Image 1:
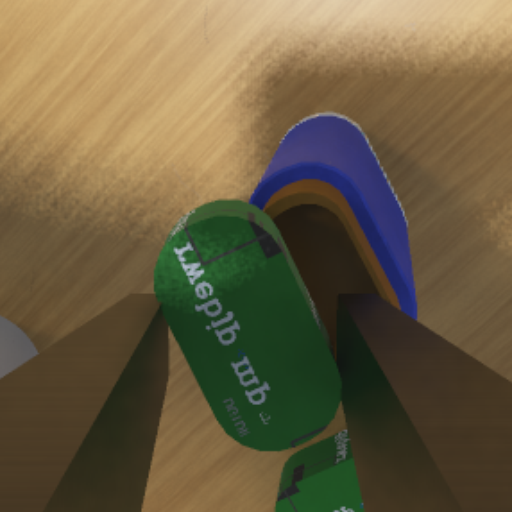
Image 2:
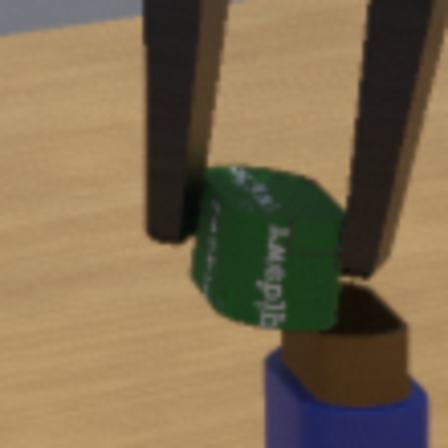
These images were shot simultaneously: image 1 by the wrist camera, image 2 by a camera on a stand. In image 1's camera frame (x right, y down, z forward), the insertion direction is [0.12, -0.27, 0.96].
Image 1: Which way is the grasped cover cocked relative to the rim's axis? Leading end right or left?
left
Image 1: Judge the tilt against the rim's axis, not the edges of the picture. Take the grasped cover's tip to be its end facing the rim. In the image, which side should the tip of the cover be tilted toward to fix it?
Right
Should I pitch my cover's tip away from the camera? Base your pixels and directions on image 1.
No.
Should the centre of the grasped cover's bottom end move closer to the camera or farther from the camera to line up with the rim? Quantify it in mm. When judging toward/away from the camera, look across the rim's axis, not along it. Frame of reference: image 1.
closer, 7 mm
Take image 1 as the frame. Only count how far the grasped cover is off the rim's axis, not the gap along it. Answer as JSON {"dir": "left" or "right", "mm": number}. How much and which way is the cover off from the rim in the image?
{"dir": "left", "mm": 13}
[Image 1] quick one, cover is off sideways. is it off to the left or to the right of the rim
to the left
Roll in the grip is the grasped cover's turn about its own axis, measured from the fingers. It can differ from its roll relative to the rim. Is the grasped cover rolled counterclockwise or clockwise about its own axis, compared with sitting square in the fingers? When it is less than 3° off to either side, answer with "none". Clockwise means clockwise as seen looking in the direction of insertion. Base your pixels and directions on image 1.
counterclockwise
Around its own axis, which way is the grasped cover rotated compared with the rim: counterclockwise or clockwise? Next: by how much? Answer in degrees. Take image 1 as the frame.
clockwise, 3°
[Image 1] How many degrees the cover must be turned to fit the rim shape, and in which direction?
3° counterclockwise
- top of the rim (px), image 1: (328, 287)
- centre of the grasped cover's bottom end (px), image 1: (248, 307)
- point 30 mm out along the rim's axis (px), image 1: (319, 346)
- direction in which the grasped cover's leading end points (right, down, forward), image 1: [0.00, -0.19, 0.98]
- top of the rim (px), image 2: (343, 309)
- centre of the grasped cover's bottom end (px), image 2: (260, 300)
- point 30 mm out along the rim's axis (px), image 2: (341, 142)
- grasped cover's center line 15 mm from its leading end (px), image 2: (270, 216)
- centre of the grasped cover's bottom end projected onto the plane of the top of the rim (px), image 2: (260, 310)
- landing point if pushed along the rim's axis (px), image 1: (250, 303)
